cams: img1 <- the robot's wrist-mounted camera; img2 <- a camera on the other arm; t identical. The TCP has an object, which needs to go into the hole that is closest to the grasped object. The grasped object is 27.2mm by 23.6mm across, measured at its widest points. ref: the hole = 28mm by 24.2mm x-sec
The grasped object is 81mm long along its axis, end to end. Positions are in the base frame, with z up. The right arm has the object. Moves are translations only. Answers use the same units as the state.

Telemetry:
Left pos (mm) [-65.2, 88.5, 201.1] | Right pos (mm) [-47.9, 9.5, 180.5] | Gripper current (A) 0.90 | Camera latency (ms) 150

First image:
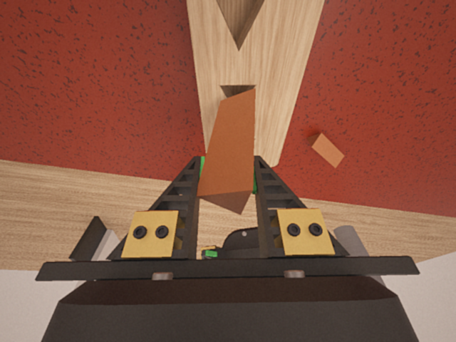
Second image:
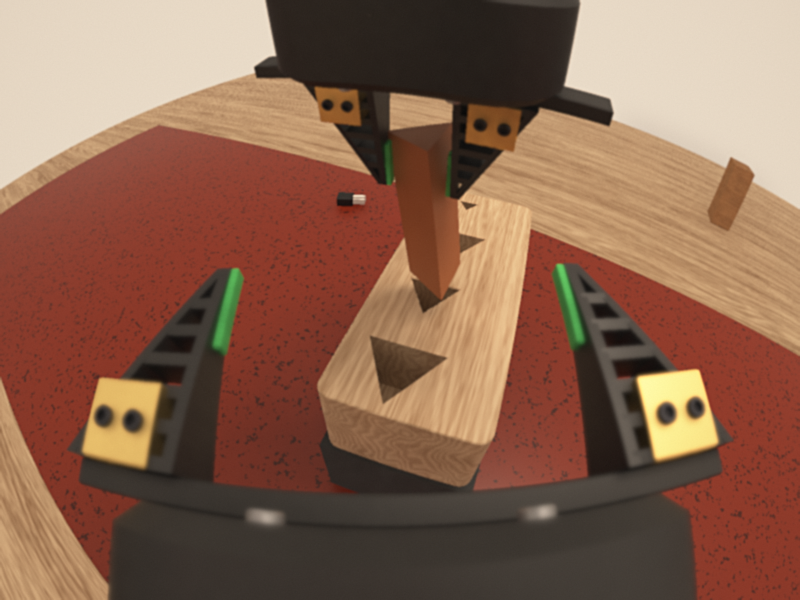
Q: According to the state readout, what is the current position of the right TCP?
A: [-47.9, 9.5, 180.5]
